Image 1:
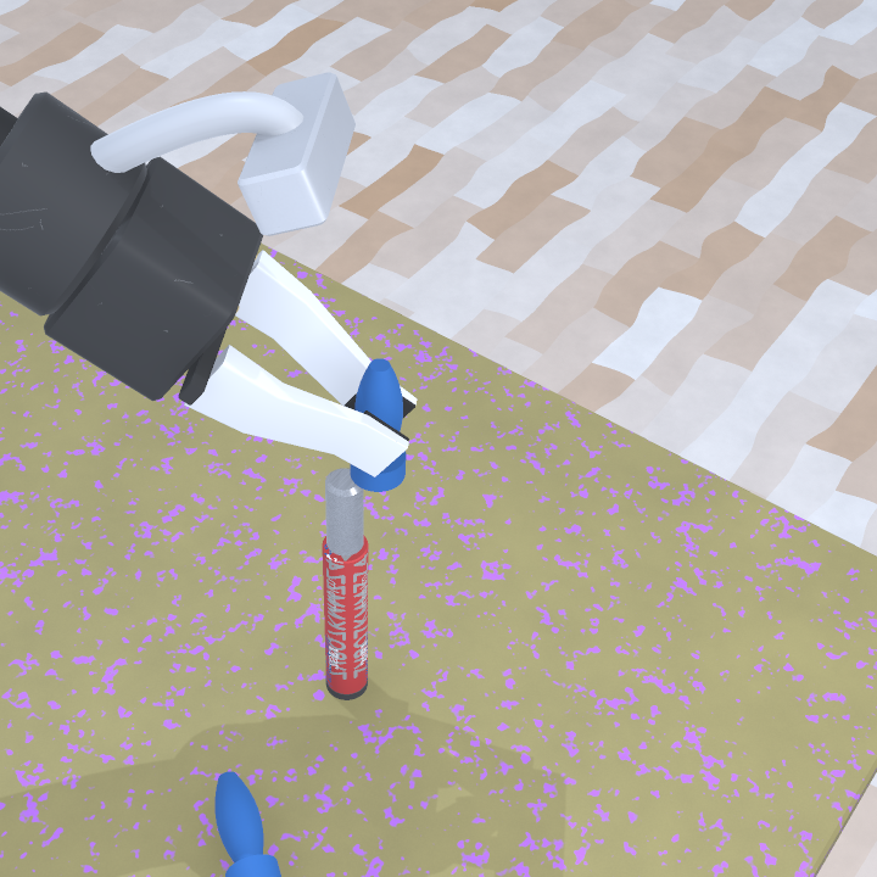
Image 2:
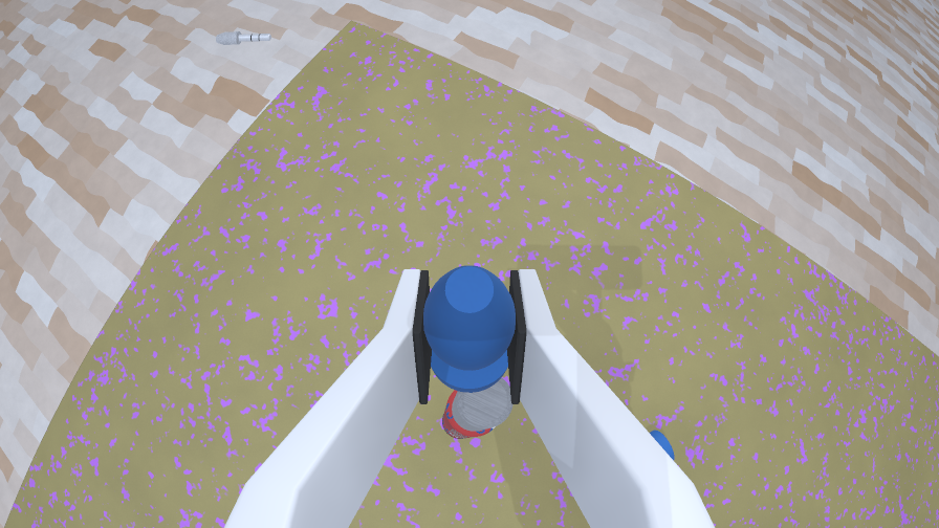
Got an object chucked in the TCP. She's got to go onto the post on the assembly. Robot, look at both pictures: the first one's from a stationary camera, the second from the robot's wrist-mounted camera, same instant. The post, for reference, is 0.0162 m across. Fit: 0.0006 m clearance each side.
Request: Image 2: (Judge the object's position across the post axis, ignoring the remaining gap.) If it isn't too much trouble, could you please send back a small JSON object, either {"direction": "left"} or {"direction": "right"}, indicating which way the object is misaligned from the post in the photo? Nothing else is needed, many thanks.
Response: {"direction": "left"}
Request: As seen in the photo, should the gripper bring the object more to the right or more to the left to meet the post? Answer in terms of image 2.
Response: It should bring it more to the right.
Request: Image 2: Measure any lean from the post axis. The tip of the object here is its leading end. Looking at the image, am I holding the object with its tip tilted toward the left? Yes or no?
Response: No
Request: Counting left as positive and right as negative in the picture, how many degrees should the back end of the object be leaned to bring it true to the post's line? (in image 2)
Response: -4°
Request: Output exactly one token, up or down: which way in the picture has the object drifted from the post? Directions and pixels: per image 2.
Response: up
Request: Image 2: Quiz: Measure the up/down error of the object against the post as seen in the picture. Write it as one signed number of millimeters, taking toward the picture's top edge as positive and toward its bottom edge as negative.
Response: +13.3 mm
